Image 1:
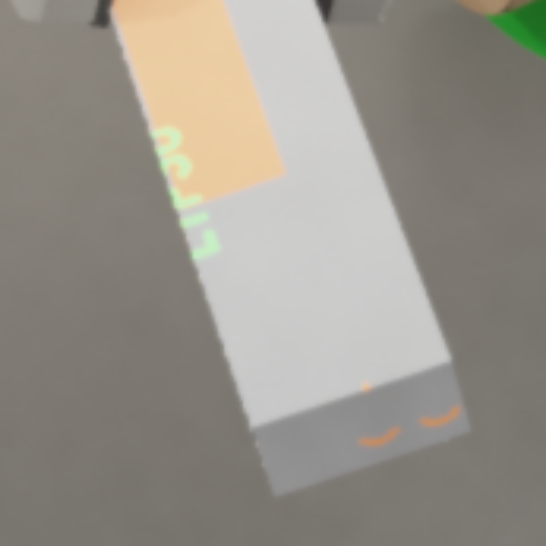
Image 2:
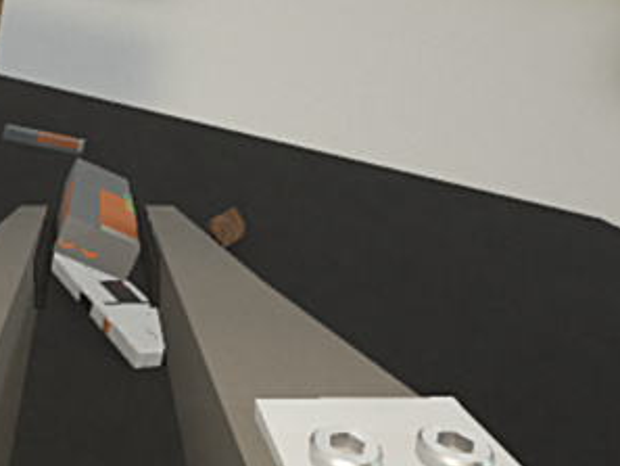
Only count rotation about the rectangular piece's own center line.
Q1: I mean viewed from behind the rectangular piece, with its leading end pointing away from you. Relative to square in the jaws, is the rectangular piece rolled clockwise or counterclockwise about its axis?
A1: Clockwise

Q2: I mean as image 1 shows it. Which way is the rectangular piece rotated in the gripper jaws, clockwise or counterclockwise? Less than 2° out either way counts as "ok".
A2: Counterclockwise

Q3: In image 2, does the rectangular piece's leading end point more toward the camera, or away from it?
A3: Away

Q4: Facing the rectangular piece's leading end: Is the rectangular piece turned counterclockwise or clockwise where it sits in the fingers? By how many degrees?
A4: Counterclockwise, 25°
